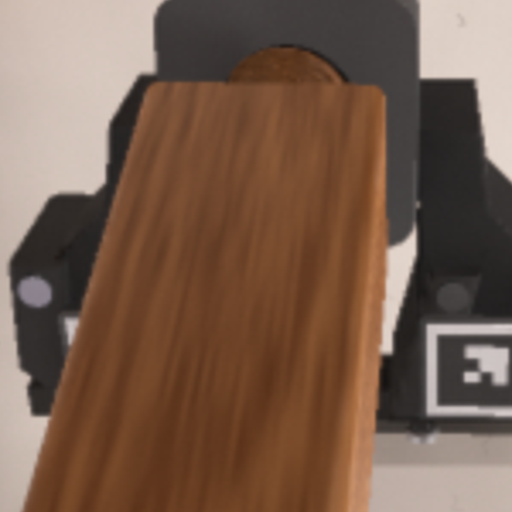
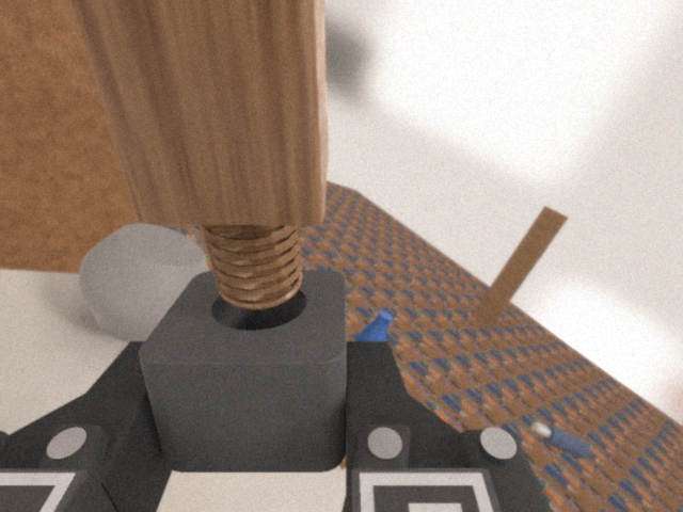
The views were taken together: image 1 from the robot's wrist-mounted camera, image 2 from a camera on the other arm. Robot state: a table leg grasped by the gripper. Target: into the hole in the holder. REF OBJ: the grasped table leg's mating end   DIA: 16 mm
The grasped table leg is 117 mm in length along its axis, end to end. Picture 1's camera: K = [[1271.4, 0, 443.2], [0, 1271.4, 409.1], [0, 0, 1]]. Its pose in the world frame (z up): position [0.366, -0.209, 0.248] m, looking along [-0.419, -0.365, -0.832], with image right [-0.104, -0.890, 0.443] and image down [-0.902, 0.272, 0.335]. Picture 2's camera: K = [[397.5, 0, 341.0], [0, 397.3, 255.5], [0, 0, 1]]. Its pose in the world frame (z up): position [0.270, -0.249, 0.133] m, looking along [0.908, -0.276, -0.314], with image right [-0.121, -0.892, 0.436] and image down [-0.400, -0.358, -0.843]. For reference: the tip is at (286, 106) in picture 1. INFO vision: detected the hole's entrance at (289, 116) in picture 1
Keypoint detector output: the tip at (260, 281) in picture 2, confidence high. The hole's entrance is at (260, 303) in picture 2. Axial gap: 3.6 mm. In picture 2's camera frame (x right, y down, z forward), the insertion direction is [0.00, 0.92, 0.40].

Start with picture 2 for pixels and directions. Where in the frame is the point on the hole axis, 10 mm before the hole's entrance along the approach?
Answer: (255, 254)
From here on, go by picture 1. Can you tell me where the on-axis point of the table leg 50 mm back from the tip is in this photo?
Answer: (244, 349)
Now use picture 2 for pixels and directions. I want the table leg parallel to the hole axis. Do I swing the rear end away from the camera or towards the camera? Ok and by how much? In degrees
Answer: away, 14°
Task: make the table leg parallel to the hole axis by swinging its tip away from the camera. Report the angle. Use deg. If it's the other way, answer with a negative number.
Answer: -14
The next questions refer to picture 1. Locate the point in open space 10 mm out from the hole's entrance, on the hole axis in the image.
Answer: (281, 134)
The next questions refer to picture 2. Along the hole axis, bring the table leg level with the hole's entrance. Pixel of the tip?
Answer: (262, 298)
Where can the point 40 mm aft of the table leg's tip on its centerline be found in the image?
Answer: (226, 40)
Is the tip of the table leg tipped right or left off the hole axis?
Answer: right
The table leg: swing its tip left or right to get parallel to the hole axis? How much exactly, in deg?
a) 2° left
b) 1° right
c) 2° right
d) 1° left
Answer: a
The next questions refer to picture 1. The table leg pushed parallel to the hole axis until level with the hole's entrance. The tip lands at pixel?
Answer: (289, 100)
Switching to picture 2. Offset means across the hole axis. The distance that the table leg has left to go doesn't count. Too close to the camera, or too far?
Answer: Too far.
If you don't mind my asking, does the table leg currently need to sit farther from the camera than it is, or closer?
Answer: closer
